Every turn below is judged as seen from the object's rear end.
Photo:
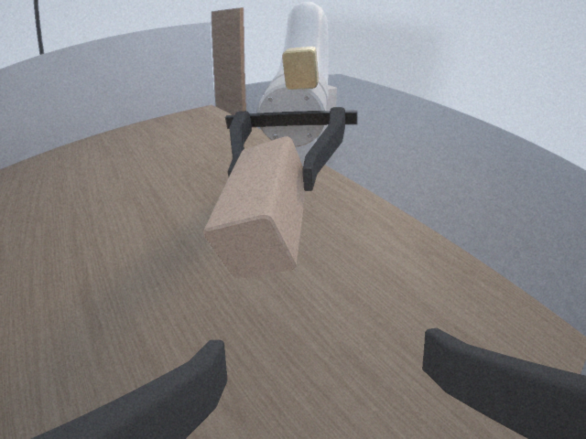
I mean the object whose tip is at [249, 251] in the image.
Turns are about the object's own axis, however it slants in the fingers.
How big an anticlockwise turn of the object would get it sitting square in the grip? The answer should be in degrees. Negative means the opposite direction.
16

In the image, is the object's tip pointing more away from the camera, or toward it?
toward
